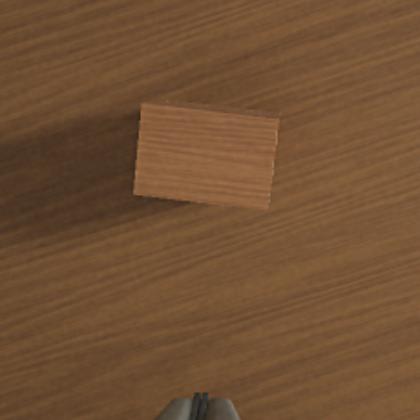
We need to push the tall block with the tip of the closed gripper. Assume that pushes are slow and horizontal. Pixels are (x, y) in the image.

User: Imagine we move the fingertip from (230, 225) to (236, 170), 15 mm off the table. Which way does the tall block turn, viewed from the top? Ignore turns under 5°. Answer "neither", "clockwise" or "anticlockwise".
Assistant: anticlockwise
